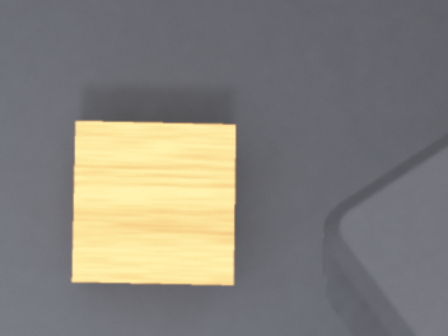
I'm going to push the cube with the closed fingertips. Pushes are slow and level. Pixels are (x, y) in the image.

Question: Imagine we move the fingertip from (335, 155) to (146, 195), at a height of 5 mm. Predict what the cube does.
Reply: It slides, and turns counterclockwise by about 25° (seen from above).
